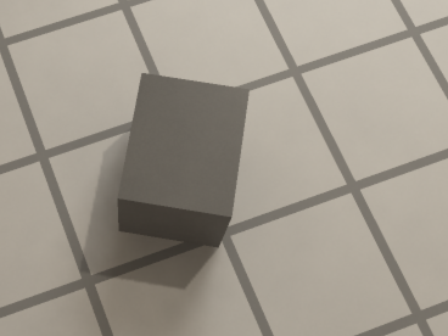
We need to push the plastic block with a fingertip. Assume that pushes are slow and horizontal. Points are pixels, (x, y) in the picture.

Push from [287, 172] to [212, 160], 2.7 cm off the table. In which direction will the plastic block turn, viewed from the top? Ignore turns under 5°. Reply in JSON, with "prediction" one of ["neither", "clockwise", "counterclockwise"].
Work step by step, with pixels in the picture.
In the picture, it goes mostly left.
The center of mass is at [181, 163]. Projected to the push's height, it's at [183, 153].
The push's line passes through the center of mass.
Pushing left, through the center of mass, slides it with almost no turn.
Answer: {"prediction": "neither"}
